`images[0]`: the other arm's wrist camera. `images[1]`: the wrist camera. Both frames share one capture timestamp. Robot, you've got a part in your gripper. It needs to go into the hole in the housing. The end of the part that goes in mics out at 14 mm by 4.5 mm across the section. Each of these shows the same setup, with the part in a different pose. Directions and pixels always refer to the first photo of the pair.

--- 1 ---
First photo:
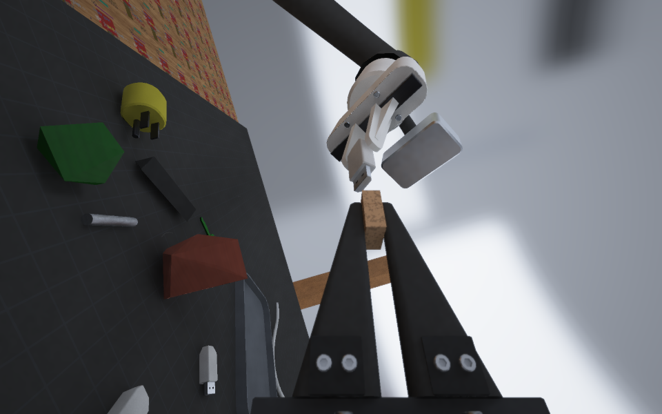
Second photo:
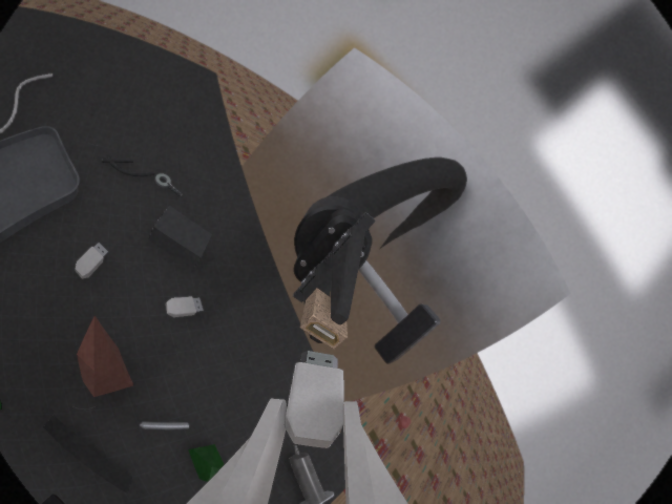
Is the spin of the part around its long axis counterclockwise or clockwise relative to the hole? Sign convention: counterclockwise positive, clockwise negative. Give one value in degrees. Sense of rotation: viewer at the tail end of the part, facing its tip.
28
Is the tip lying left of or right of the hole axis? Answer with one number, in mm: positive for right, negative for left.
-1.7
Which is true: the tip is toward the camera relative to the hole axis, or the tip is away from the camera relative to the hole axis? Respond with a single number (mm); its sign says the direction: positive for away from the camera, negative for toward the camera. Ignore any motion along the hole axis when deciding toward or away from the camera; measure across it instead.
-0.3
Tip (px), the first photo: (363, 184)
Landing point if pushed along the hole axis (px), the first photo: (365, 202)
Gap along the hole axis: 13.2 mm

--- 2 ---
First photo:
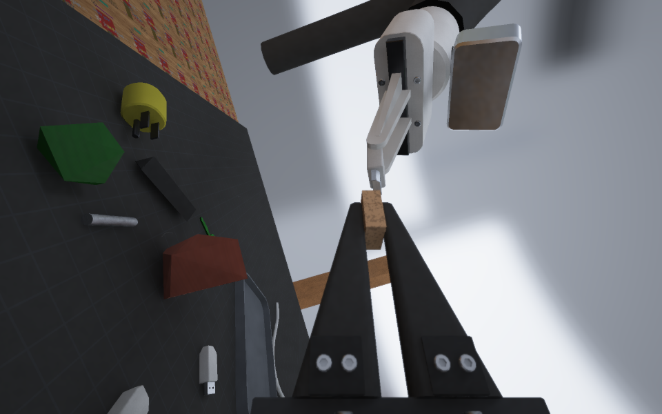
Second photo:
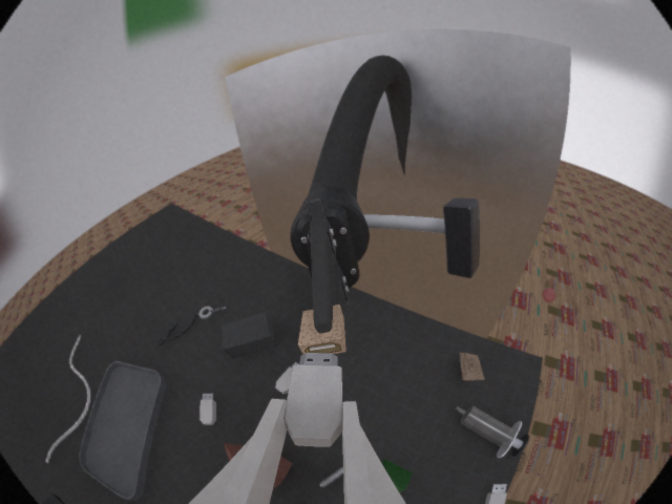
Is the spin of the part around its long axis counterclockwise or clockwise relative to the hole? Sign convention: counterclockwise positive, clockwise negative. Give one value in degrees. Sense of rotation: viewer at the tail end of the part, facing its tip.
-14
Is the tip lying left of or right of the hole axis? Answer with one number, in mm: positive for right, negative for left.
5.2
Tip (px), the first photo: (377, 189)
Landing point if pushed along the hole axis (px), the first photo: (379, 201)
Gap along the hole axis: 9.1 mm

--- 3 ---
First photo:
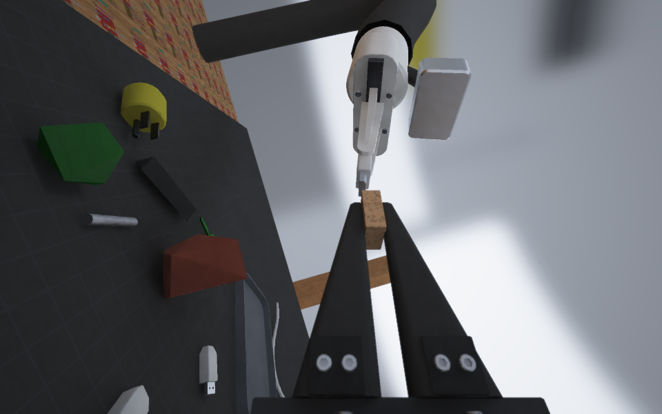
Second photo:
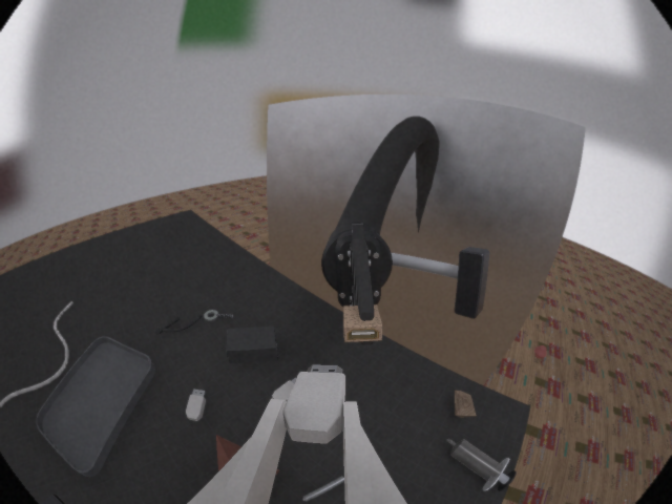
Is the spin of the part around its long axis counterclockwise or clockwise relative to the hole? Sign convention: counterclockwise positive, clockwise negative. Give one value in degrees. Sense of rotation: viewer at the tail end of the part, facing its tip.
0
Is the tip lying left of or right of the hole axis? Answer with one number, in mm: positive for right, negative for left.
-3.0
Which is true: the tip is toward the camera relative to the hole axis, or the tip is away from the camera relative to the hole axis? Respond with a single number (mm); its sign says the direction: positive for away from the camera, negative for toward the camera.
16.2
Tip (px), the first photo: (362, 189)
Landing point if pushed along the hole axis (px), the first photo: (365, 221)
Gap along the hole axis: 26.6 mm

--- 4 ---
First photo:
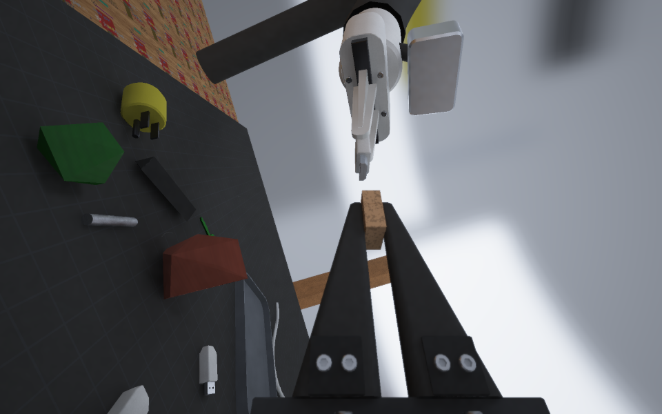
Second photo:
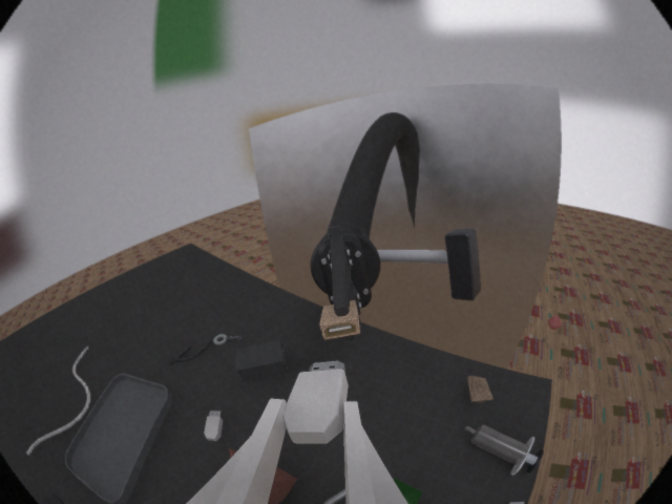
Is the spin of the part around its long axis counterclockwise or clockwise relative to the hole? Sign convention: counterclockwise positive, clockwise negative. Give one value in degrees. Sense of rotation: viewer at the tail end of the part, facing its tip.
-1
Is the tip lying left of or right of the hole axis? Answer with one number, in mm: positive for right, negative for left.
-1.1
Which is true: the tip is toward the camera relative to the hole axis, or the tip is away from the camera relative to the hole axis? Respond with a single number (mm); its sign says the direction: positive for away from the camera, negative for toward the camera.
4.5
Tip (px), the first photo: (363, 172)
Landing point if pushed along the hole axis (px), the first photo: (367, 207)
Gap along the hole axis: 29.2 mm

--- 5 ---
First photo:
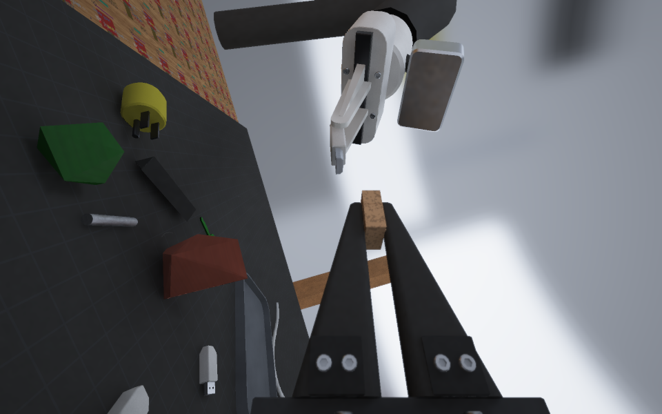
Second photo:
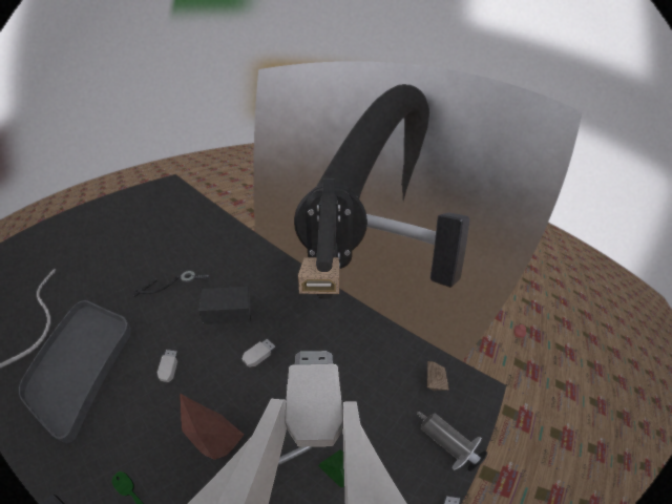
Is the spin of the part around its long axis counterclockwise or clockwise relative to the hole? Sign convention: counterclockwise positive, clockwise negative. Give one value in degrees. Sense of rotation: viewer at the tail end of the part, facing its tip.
0
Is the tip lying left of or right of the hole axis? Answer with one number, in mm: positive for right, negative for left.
-14.9
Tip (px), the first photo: (339, 166)
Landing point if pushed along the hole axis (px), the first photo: (341, 202)
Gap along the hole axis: 30.0 mm

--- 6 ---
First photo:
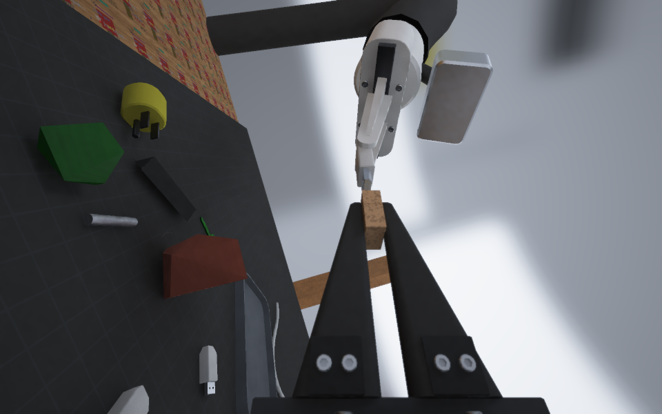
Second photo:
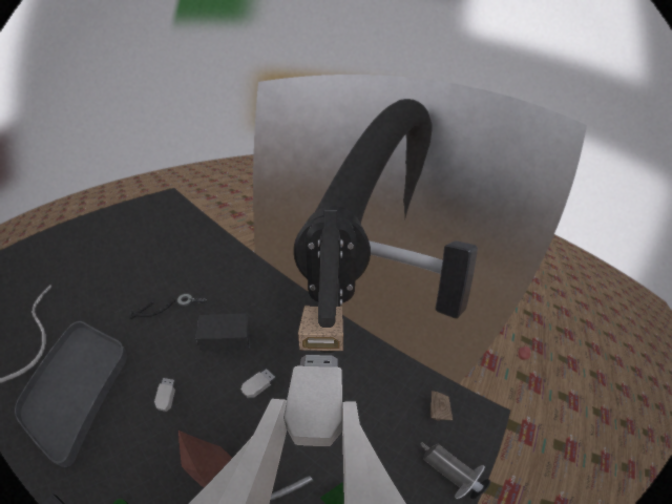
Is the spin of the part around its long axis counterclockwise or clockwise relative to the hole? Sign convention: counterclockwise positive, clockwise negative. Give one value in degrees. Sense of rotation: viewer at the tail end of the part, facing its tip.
0
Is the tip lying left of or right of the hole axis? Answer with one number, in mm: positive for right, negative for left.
0.0
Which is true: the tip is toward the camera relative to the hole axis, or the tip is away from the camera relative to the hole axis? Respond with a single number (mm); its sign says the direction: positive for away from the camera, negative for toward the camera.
0.1
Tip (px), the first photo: (367, 188)
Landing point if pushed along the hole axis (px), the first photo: (369, 202)
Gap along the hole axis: 10.5 mm
